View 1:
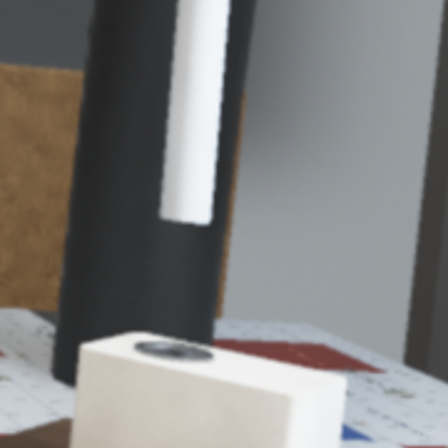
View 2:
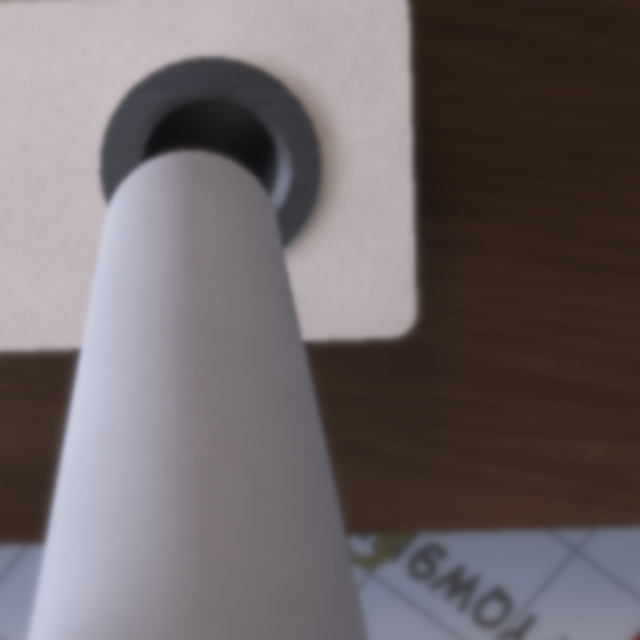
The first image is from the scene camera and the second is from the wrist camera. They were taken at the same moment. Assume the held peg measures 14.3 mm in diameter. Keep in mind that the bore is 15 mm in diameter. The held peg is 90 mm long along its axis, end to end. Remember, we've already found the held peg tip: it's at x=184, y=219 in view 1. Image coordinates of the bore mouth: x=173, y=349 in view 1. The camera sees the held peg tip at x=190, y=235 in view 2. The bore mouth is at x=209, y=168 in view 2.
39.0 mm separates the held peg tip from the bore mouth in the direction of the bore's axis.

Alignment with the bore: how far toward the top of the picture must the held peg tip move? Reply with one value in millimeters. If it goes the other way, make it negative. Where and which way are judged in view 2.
-4

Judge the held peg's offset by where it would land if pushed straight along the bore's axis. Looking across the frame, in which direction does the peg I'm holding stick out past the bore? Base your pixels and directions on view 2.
To the left.

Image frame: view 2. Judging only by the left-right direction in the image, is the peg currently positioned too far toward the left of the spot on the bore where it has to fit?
Yes

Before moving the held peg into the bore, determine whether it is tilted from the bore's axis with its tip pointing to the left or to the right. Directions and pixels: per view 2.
Left

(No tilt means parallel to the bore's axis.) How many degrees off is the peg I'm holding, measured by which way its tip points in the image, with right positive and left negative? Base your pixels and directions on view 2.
-2°

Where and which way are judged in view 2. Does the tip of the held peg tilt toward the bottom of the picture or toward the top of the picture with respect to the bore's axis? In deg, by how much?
Up, 1°
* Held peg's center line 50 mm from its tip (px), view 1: x=199, y=48
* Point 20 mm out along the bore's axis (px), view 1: x=181, y=282
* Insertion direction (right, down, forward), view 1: [-0.10, 0.99, 0.03]
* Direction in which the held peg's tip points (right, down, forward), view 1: [-0.09, 1.00, -0.01]
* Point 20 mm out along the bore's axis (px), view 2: x=205, y=216
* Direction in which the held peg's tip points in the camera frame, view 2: [0.00, -0.20, 0.98]
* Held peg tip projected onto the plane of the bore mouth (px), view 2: x=202, y=135
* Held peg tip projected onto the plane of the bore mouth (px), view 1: x=170, y=351
